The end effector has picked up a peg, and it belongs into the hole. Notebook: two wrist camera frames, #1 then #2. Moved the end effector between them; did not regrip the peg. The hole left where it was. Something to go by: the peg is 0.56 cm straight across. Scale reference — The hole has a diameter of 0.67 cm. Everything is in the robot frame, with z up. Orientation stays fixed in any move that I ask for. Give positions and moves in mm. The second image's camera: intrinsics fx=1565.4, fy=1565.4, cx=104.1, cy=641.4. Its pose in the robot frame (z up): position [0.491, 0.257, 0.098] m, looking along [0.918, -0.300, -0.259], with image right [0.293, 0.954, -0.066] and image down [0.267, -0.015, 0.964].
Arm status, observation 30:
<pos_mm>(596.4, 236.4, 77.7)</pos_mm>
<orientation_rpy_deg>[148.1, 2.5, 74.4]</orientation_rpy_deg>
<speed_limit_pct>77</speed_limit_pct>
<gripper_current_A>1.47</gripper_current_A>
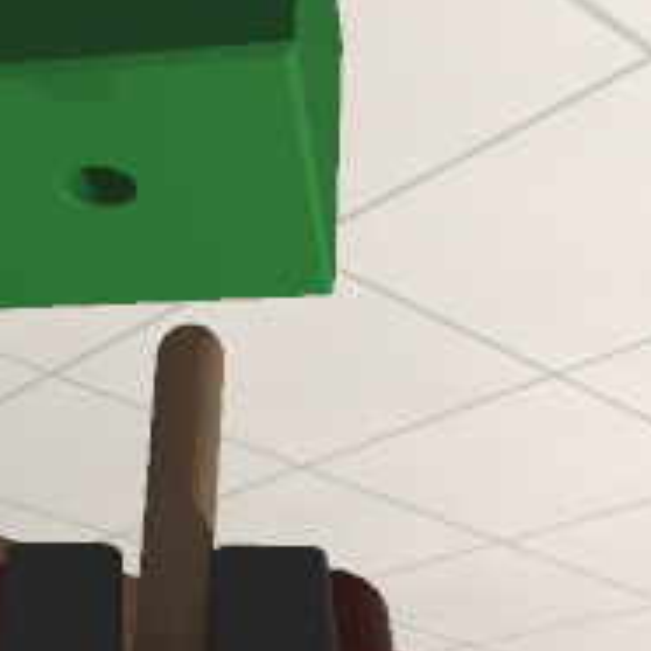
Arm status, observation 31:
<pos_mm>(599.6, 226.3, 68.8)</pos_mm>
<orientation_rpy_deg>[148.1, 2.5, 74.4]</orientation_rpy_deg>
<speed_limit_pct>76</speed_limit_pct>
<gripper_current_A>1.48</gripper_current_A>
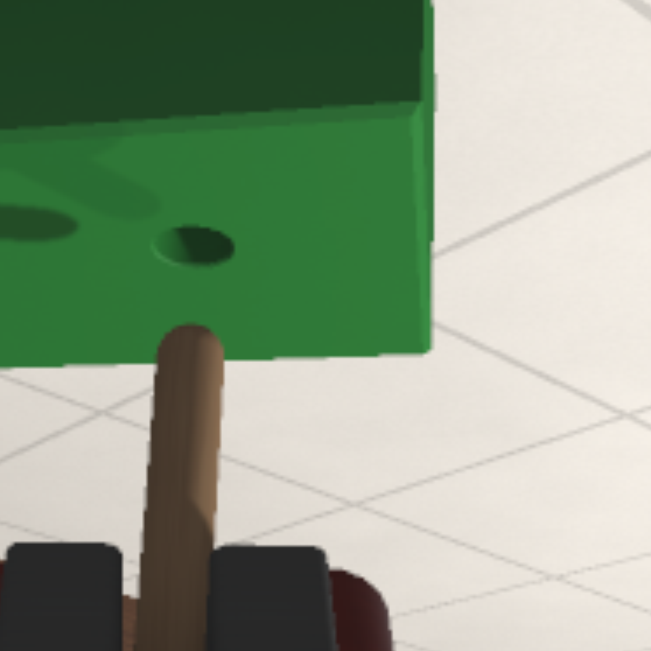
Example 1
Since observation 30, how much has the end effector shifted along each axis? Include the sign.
(3.2, -10.1, -8.9)
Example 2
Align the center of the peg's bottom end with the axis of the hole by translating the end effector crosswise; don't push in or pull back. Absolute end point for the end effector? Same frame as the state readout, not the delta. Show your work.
Now at (599.6, 226.3, 68.8)
Move by (2.9, -1.1, 0.0)
x: 599.6 + 2.9 = 602.5
y: 226.3 - 1.1 = 225.2
z: 68.8 + 0.0 = 68.8
Answer: (602.5, 225.2, 68.8)
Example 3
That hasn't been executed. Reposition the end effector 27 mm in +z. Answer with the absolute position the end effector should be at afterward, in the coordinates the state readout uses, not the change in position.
(599.6, 226.3, 95.8)
